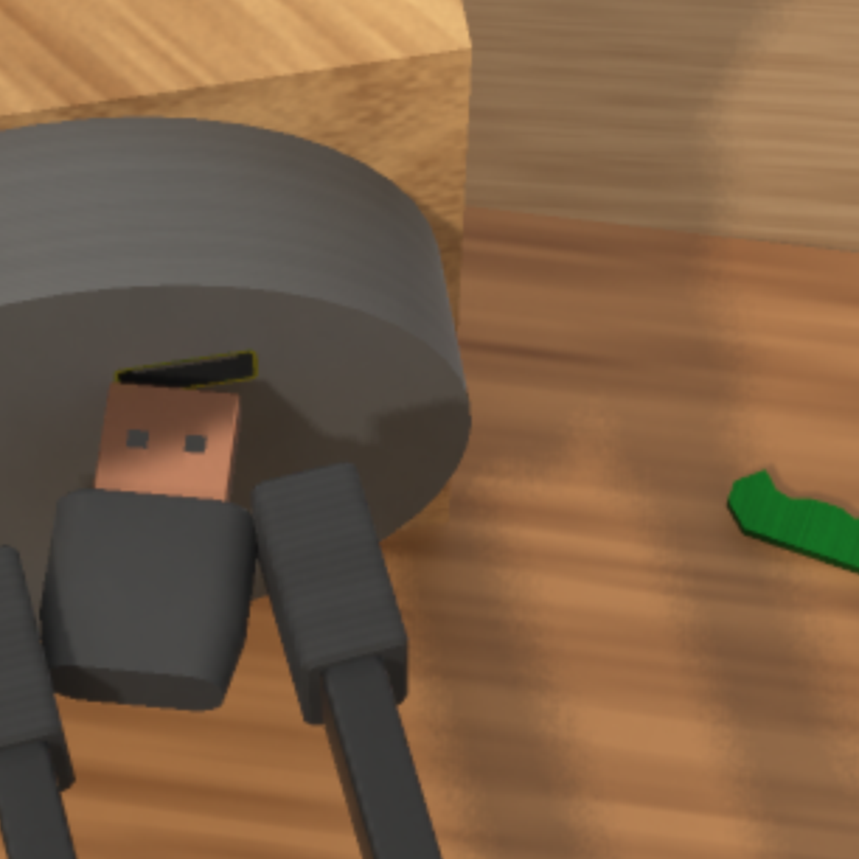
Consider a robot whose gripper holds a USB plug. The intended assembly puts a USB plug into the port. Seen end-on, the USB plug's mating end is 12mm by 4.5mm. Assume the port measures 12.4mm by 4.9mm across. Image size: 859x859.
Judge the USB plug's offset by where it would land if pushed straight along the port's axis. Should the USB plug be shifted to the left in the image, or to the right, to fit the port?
It should be shifted to the right.
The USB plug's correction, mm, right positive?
1 mm
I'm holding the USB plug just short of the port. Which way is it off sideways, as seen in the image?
Left.
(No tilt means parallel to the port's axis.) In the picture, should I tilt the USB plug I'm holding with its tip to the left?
Yes
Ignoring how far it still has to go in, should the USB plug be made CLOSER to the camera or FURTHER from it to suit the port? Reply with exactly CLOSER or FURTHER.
CLOSER
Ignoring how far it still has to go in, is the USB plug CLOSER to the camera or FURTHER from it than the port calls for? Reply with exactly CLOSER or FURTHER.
FURTHER
